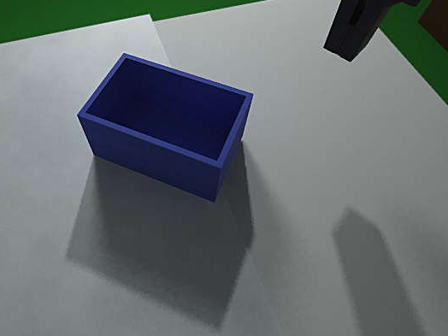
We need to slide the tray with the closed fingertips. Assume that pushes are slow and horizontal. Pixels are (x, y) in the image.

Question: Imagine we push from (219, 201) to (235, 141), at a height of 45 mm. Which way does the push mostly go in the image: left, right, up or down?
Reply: up

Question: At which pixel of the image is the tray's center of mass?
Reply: (168, 130)

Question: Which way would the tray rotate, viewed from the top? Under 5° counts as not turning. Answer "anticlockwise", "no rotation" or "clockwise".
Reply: anticlockwise
